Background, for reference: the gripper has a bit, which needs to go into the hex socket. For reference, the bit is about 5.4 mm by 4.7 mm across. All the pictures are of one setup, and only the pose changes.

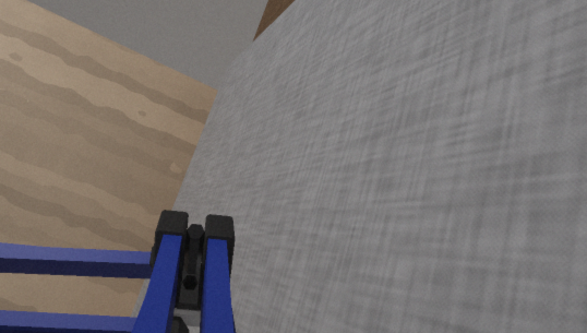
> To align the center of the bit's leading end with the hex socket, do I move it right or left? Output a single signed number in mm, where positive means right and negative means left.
0.0
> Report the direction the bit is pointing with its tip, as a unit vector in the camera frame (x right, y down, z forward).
[-0.09, 0.56, 0.82]

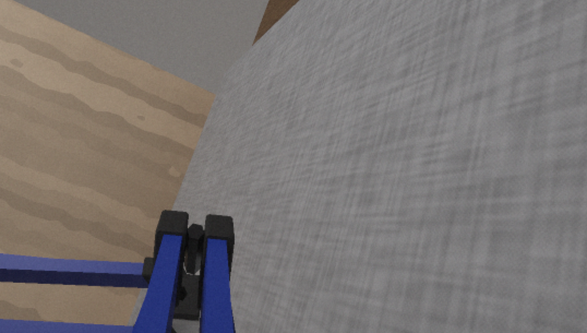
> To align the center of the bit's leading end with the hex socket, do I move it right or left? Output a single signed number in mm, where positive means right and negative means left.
-3.8
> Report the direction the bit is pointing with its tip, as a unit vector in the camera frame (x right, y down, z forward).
[-0.08, 0.56, 0.82]

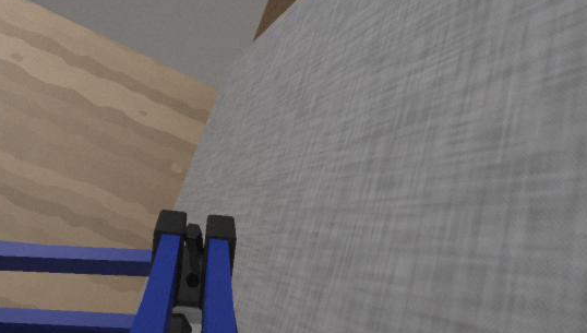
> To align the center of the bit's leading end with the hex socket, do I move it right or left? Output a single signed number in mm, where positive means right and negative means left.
-1.2
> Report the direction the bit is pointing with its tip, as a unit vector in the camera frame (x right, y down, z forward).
[0.01, 0.57, 0.82]

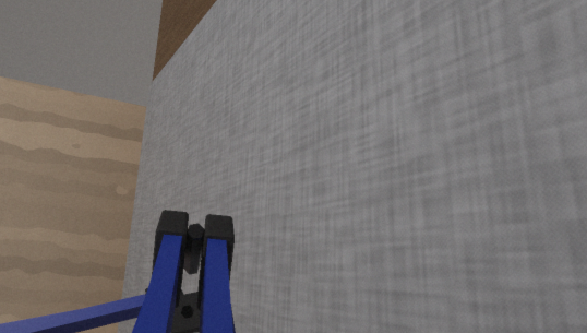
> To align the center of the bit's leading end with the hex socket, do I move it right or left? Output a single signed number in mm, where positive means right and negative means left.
+0.1
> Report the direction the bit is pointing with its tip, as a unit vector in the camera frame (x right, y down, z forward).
[-0.09, 0.57, 0.82]

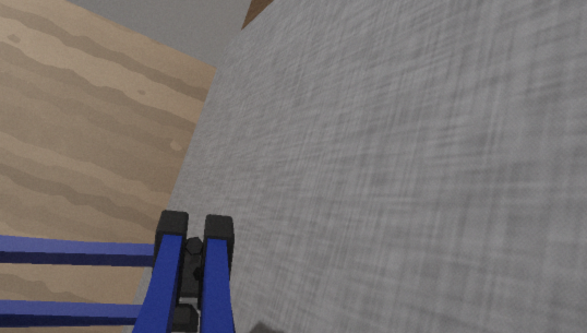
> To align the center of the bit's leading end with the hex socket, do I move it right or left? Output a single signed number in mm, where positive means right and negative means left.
+3.6
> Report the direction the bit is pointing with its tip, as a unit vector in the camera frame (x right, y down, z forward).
[-0.07, 0.35, 0.93]

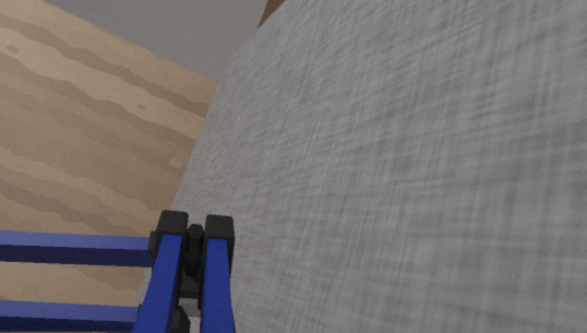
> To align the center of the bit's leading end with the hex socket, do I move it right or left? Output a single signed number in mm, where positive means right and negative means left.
0.0
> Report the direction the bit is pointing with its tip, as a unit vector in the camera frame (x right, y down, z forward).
[-0.09, 0.56, 0.82]

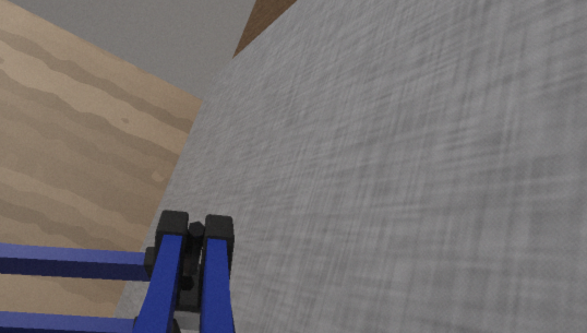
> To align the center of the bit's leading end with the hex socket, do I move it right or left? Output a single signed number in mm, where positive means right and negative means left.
0.0
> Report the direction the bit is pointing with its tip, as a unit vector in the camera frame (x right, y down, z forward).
[-0.11, 0.60, 0.79]

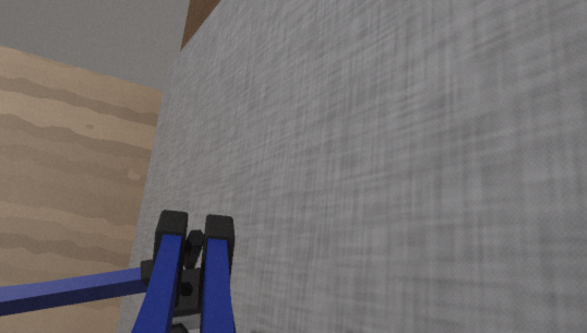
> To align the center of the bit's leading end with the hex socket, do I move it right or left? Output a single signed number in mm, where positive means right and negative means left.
-0.4
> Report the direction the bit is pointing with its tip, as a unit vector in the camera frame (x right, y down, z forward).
[-0.12, 0.47, 0.88]
